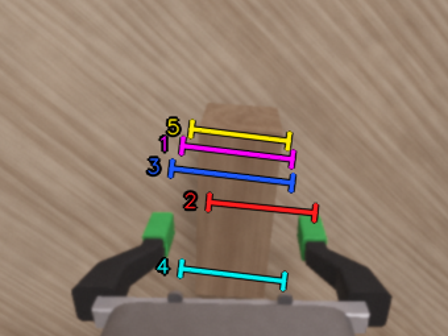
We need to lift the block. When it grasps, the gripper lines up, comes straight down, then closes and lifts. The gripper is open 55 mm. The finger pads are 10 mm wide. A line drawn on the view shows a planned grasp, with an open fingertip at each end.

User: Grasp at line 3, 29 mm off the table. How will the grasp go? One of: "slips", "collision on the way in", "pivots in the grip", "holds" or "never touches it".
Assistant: holds
